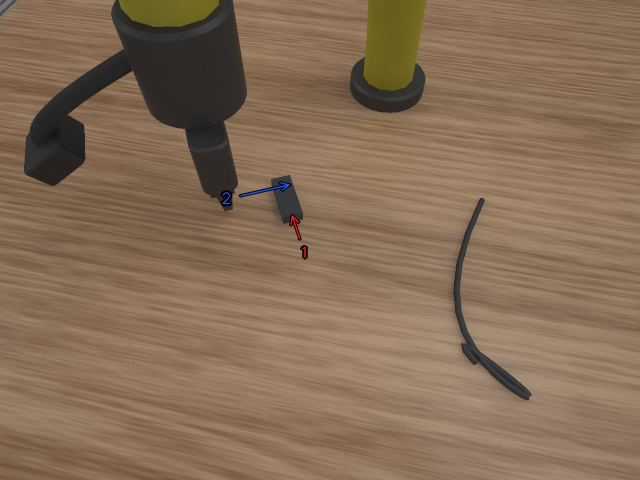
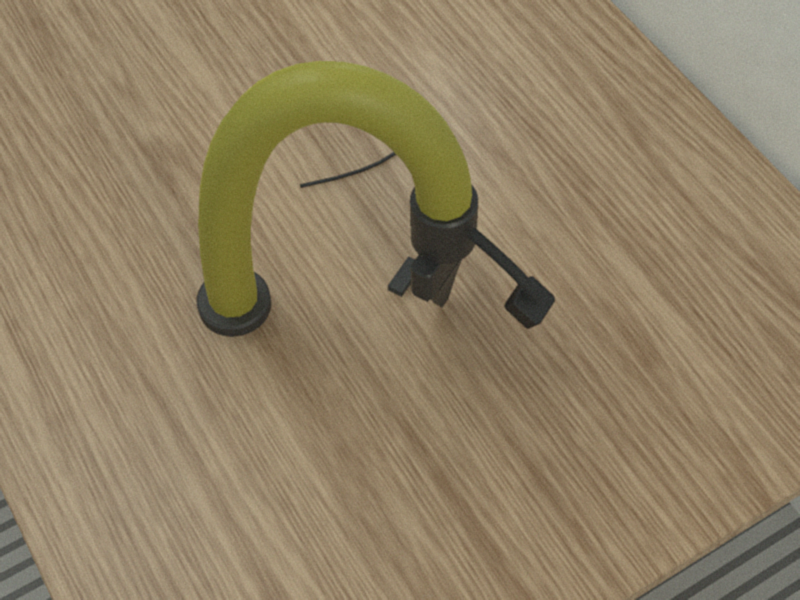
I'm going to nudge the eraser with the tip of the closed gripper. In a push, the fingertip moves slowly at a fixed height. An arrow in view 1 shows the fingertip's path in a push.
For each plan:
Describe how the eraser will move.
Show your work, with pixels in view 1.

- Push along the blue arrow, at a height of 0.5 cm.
Center of mass: (286, 198)
Path: (240, 195) to (288, 184)
Looking along the push, its line passes 1.8 cm left of the center of mass.
Pushing on the left turns it clockwise.
Answer: It slides, and turns clockwise by about 40° (seen from above).
